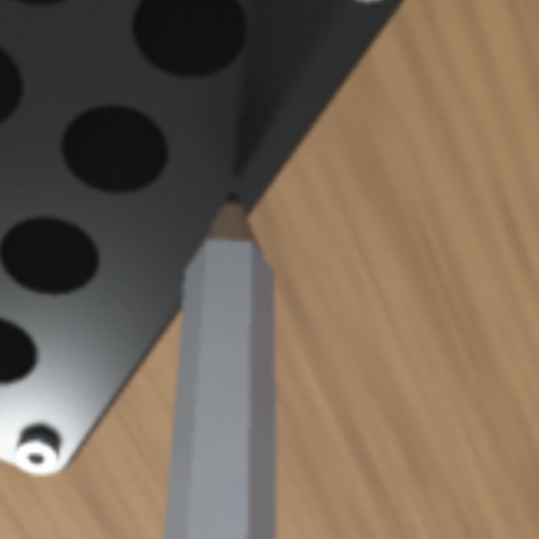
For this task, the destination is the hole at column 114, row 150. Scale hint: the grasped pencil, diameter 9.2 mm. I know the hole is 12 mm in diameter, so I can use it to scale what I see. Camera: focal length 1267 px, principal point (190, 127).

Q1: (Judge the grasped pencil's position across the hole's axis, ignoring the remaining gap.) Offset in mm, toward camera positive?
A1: -3.5 mm

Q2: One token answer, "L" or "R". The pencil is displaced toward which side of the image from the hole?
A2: R

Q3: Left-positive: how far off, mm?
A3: -13.6 mm
